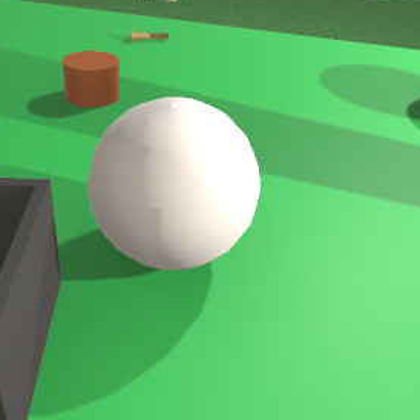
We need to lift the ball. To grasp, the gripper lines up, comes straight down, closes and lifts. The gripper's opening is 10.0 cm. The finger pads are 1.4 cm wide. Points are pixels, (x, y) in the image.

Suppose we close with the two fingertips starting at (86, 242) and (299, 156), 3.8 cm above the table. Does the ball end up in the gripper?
Yes.
